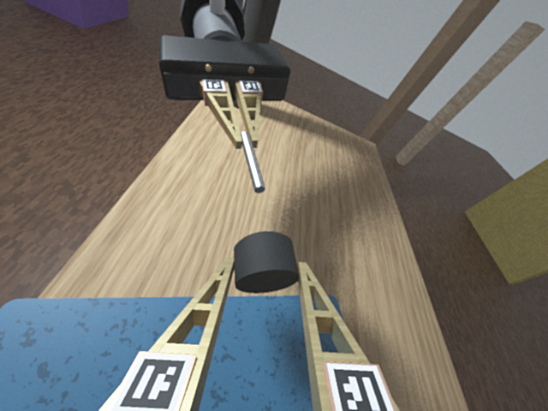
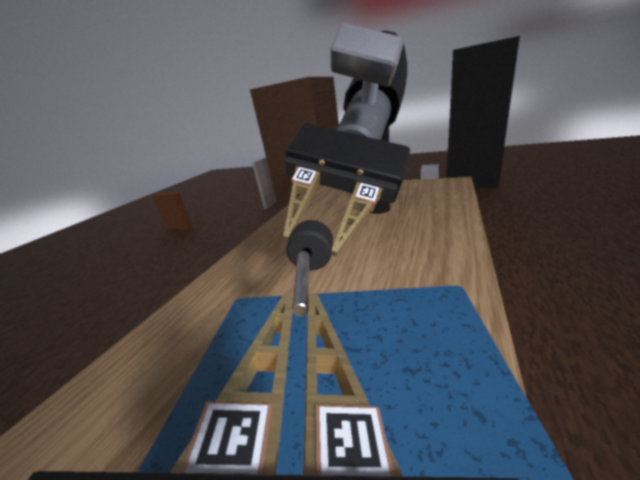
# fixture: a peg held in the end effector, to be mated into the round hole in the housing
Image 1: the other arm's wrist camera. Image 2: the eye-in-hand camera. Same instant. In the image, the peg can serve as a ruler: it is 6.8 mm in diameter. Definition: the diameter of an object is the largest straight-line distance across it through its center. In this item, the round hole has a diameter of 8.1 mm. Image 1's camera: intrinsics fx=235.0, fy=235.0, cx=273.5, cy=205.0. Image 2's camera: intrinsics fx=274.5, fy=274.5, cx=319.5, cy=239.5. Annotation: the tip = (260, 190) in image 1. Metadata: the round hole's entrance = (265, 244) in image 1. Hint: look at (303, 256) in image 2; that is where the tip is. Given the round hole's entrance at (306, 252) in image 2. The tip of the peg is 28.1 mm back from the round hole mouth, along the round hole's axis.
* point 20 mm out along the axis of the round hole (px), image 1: (261, 214)
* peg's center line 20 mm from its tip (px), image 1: (253, 165)
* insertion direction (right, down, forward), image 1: [0.14, 0.79, -0.60]
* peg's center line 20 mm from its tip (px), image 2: (302, 274)
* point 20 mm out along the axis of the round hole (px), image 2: (302, 267)
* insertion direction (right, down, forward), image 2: [0.10, -0.44, 0.89]
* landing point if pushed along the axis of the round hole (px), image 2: (309, 235)
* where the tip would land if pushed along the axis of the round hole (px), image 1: (265, 231)

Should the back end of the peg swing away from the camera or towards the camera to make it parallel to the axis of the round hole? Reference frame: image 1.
away

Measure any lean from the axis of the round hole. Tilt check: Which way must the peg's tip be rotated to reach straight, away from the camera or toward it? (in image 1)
The tip must be rotated 4° toward the camera.

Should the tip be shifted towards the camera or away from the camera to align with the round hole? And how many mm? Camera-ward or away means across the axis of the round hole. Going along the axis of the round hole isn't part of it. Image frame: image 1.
13 mm away

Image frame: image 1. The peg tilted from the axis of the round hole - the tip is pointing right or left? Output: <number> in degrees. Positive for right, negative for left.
6

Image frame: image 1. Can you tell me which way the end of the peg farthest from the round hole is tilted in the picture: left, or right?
Left

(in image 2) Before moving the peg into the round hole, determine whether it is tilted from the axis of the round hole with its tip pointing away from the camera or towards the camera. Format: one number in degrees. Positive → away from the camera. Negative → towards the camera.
4

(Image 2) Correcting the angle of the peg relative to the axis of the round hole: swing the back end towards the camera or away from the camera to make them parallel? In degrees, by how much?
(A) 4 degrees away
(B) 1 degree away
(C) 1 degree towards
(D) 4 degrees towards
A
